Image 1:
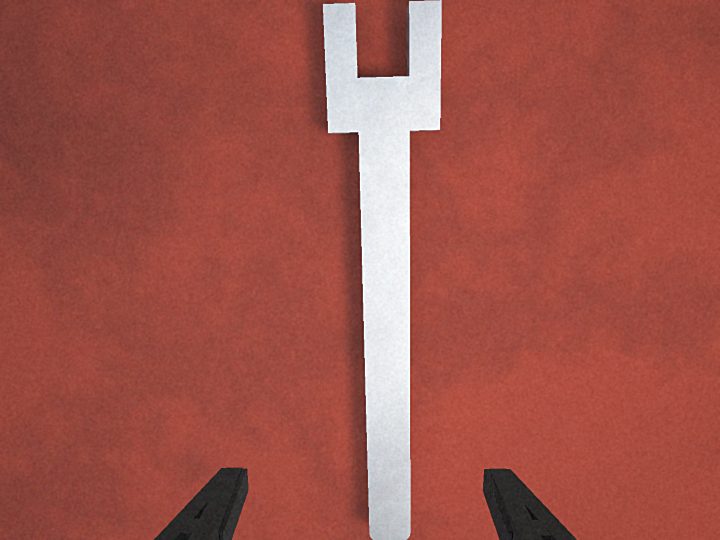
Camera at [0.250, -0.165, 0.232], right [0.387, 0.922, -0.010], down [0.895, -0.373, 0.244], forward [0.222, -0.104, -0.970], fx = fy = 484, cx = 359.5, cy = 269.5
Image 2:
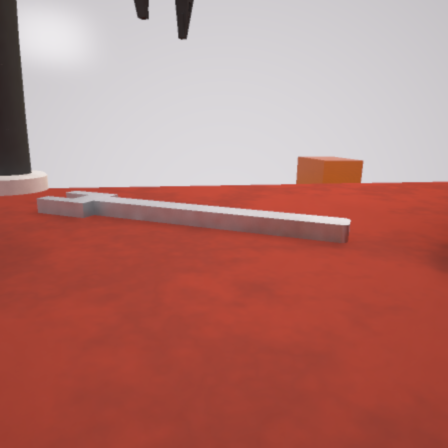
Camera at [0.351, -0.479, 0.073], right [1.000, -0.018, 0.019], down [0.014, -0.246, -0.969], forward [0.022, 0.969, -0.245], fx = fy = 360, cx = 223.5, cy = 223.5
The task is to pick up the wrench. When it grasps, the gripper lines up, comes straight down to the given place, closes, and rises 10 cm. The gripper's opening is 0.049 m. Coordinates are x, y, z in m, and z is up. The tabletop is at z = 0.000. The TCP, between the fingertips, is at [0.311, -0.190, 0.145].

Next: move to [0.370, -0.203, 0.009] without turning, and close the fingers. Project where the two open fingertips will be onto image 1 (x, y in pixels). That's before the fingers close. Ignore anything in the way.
[338, 401] and [435, 402]

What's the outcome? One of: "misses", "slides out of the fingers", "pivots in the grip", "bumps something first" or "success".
pivots in the grip
